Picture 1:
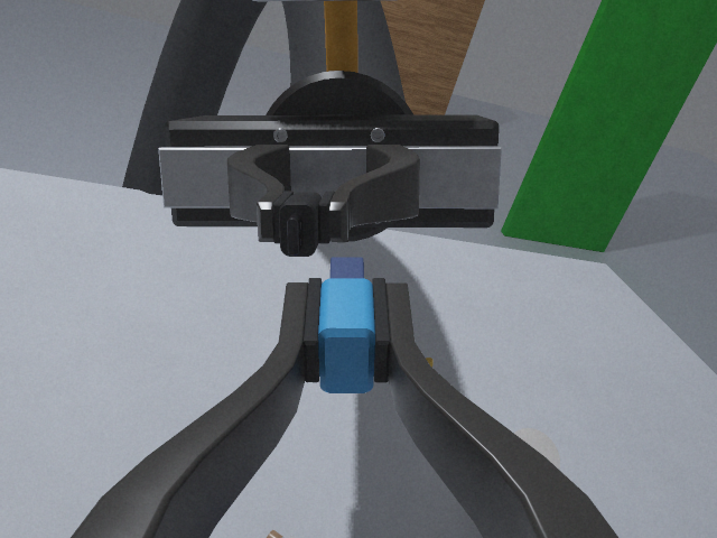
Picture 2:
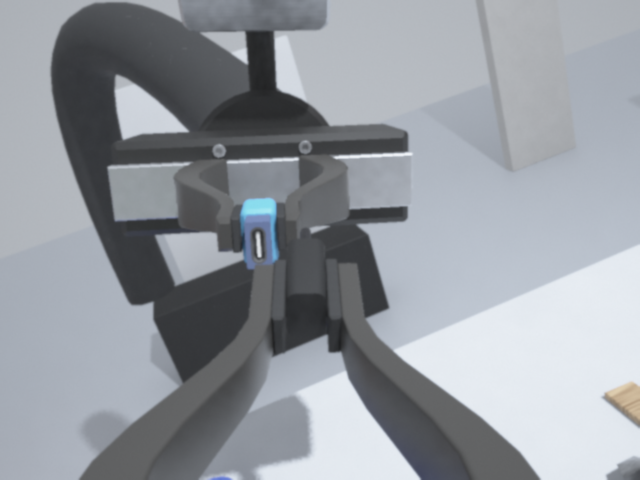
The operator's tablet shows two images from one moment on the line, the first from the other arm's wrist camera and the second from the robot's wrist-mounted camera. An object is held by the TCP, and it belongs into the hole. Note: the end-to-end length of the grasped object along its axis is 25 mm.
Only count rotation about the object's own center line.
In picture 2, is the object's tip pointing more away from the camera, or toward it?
away

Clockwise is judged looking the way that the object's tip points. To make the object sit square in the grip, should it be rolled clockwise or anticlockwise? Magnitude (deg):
0°
